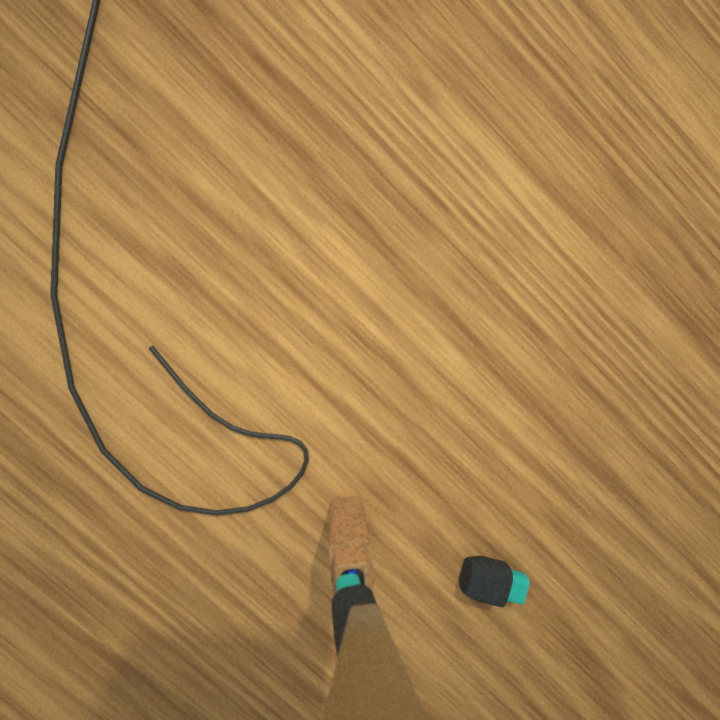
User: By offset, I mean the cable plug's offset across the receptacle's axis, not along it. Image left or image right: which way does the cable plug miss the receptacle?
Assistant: Image left

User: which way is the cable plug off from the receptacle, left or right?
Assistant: left

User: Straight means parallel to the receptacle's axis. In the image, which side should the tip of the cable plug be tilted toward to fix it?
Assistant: Right
